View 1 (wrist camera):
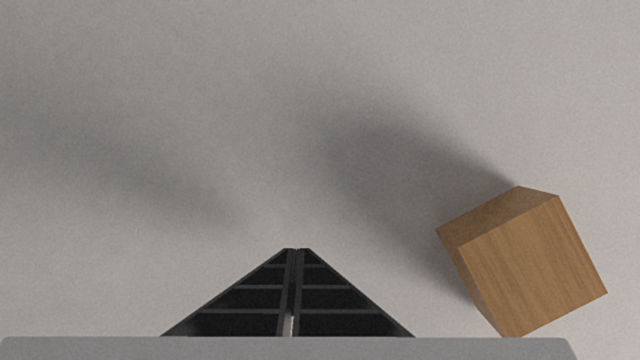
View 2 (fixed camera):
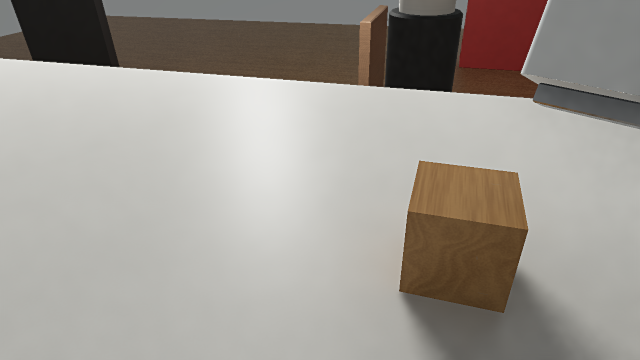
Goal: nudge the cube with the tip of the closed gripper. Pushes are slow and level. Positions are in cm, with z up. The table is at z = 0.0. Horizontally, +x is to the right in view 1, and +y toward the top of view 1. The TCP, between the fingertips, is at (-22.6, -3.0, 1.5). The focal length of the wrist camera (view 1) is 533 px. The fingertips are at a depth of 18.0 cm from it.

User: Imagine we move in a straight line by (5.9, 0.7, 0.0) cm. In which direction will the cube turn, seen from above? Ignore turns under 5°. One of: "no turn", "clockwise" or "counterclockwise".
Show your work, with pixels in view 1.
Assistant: The push goes from (297, 264) to (473, 243).
In view 1, it goes mostly right.
The center of mass is at (513, 258).
The push's line passes above the center of mass.
Pushing right, above the center of mass, turns it clockwise.
Answer: clockwise
